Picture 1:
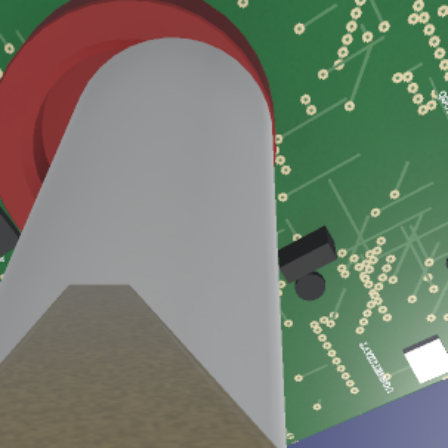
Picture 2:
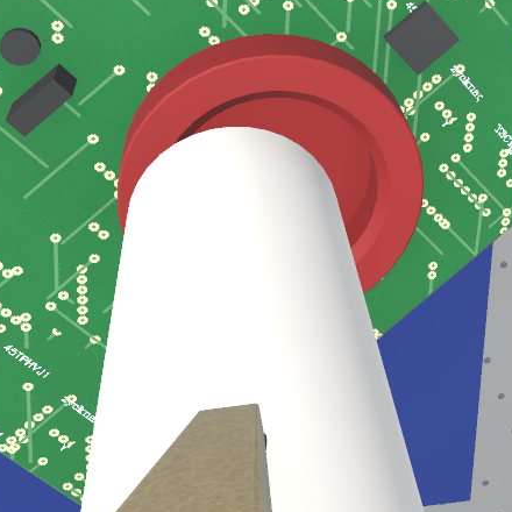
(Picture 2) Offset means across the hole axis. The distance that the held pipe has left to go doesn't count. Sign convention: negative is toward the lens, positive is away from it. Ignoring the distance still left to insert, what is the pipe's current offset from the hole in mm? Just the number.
3.4
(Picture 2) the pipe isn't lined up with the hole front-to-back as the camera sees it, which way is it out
back, away from the camera
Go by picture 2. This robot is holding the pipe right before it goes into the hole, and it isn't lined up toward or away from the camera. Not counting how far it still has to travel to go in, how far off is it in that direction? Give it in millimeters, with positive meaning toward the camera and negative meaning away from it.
-3.4 mm
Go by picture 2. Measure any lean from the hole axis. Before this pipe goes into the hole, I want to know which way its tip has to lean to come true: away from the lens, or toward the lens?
Toward the lens
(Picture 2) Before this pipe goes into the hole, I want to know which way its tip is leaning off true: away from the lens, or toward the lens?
Away from the lens
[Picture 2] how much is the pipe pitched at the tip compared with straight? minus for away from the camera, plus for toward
-2°
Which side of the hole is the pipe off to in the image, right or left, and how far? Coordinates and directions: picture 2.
Left, 7.5 mm
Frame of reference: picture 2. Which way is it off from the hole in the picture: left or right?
Left
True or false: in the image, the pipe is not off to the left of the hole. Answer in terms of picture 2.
False
